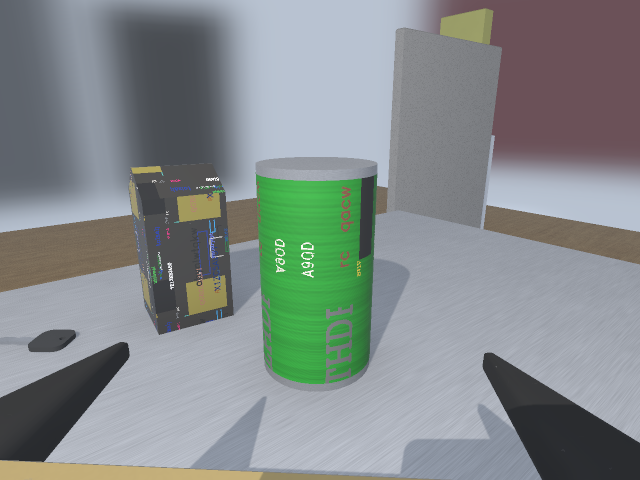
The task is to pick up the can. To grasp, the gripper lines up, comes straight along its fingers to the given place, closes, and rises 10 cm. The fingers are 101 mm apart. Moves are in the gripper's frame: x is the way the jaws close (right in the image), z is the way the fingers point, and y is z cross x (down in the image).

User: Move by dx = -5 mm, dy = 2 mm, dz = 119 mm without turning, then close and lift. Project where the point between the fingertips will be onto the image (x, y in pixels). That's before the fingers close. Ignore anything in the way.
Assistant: [312, 240]

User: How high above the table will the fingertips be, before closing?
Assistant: 79 mm

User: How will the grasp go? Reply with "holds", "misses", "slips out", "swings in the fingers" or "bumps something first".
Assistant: holds
